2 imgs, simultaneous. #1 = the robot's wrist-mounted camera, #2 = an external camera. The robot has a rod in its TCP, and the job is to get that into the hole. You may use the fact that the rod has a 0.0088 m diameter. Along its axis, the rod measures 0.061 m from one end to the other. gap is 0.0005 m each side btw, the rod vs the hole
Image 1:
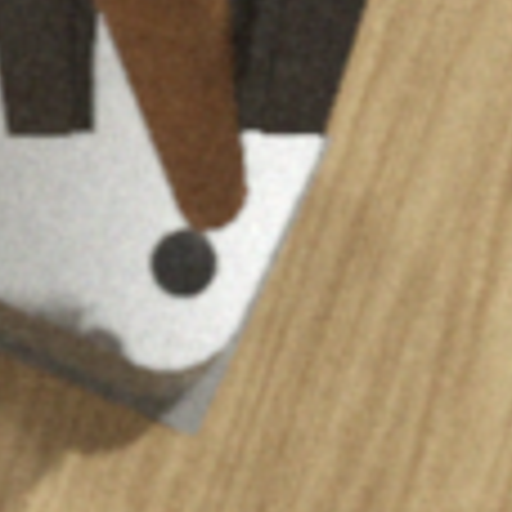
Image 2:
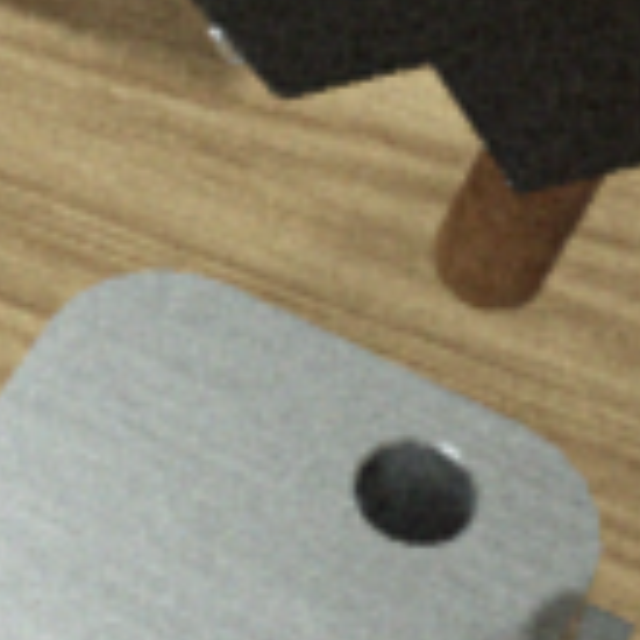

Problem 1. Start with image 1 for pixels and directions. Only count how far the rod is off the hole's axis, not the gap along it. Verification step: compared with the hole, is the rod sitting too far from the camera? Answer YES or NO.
NO

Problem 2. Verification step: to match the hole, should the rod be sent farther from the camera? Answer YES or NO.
YES

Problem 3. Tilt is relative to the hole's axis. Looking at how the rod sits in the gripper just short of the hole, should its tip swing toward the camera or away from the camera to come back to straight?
Its tip should swing 9° toward the camera.

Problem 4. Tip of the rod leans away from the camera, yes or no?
Yes

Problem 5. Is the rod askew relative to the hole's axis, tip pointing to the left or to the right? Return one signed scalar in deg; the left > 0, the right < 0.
-8
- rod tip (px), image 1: [211, 193]
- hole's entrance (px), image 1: [184, 264]
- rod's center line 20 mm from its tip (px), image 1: [197, 136]
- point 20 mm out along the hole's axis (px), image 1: [200, 210]
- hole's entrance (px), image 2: [416, 491]
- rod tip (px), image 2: [489, 258]
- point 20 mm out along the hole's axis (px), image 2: [449, 339]
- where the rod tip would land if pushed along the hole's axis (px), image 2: [438, 491]
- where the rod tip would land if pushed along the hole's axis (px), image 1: [185, 276]
